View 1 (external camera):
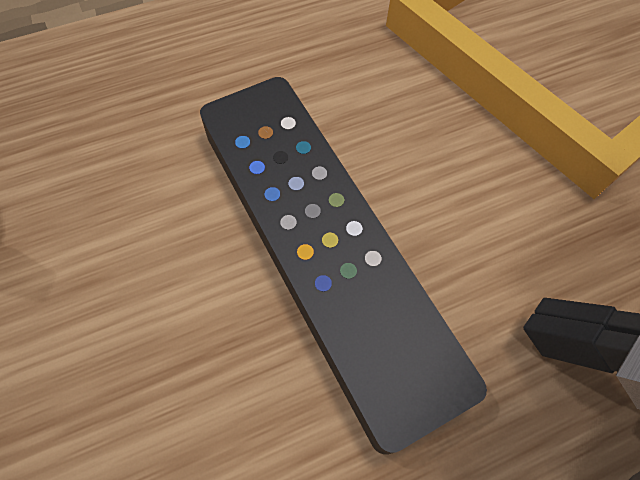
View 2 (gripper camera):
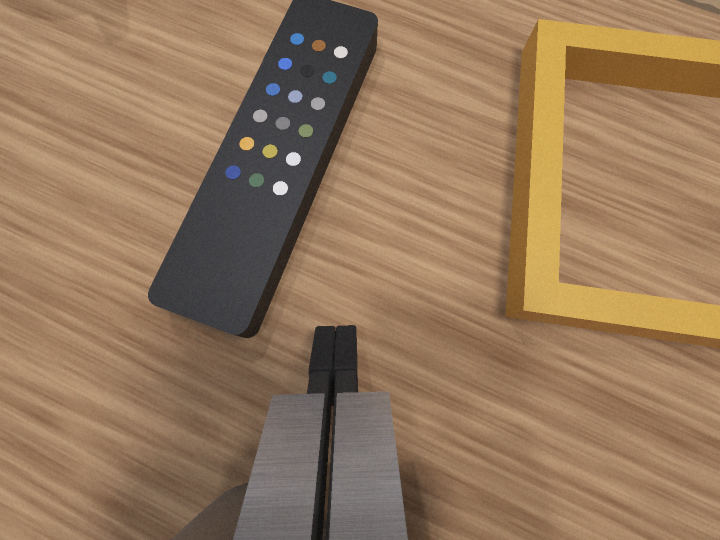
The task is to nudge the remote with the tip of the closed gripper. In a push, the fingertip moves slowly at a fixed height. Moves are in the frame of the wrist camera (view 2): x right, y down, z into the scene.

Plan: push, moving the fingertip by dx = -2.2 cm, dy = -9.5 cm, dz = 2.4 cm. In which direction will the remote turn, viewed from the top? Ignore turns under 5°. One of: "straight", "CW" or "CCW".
straight

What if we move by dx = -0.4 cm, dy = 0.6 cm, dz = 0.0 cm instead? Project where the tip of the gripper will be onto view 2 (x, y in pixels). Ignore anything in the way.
(328, 357)

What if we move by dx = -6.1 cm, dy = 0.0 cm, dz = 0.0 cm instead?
(198, 343)
